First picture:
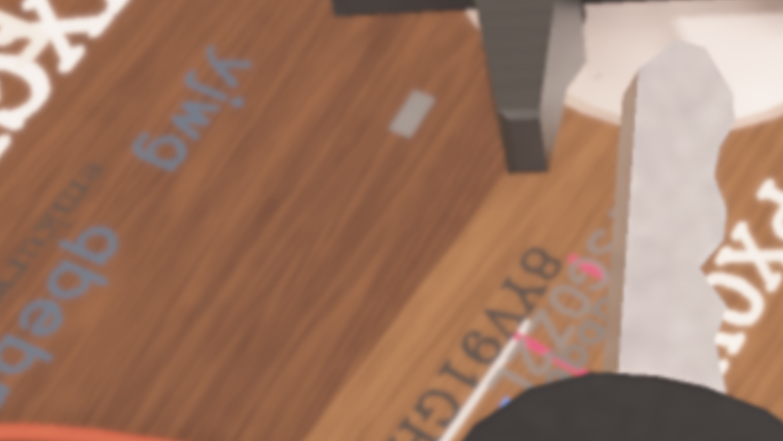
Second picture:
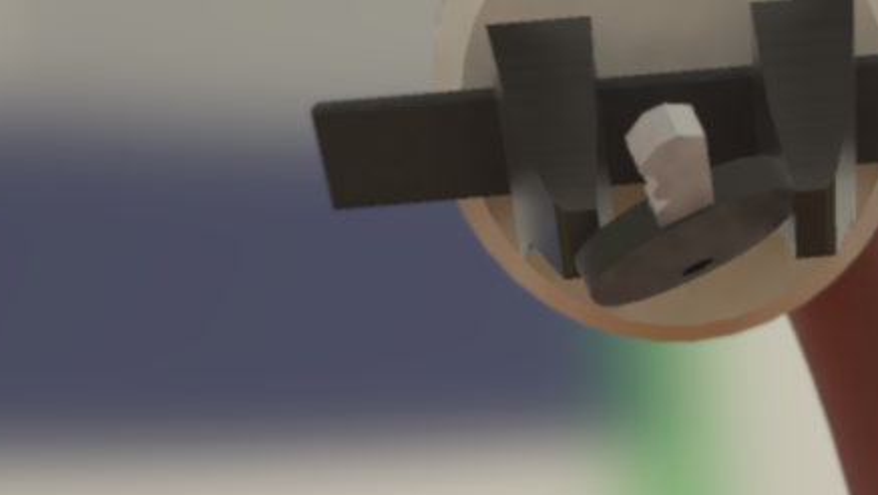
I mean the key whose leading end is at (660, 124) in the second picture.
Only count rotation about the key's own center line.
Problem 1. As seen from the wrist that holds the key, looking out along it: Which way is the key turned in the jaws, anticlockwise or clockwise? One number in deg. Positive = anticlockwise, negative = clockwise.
-20
